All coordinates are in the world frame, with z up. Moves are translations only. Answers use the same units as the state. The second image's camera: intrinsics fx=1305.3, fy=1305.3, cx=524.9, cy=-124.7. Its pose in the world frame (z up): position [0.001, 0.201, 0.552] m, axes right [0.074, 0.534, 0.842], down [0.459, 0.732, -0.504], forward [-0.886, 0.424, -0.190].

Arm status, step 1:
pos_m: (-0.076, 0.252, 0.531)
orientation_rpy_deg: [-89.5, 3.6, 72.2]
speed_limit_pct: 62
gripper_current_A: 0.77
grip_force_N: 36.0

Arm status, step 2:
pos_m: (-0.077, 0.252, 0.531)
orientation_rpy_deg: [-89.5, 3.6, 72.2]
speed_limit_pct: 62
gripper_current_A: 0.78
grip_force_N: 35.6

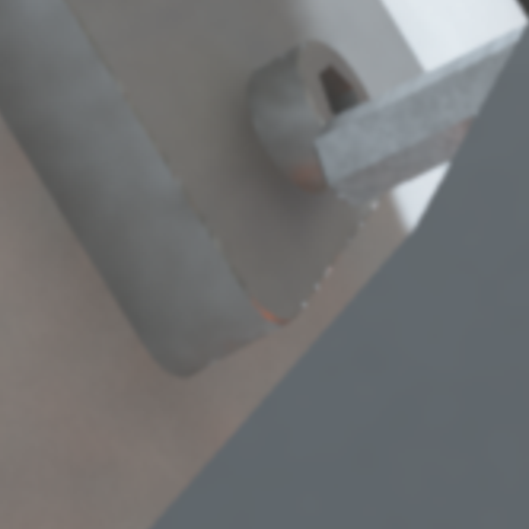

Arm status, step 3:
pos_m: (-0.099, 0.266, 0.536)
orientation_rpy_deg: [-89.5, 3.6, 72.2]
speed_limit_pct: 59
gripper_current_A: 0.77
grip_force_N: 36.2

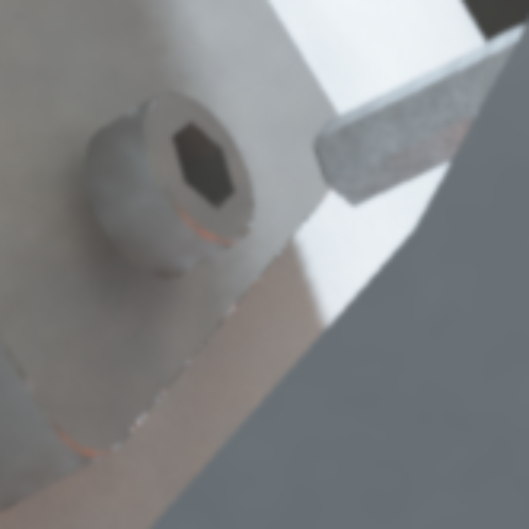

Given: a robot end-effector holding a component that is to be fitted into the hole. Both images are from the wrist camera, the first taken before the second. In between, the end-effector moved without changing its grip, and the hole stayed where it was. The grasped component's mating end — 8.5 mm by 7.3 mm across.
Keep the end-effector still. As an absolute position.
(-0.099, 0.266, 0.536)
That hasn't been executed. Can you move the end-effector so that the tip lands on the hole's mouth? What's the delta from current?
(-0.003, -0.006, -0.011)
